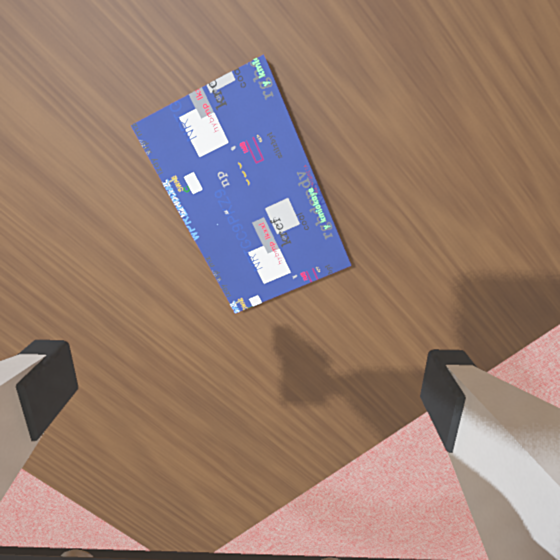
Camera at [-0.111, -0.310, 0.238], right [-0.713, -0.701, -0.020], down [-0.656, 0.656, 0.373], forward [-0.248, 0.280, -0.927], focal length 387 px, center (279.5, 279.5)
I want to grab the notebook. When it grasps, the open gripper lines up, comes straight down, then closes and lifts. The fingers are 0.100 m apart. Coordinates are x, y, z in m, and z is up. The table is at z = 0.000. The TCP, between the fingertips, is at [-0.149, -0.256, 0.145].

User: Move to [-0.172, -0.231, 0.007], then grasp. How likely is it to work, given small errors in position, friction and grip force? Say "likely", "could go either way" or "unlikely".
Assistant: unlikely

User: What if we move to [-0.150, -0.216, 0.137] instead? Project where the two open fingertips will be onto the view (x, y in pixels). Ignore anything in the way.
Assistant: [24, 425] and [322, 433]

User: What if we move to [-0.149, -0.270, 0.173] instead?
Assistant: [43, 403] and [522, 416]

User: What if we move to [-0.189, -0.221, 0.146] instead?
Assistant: [116, 500] and [414, 509]
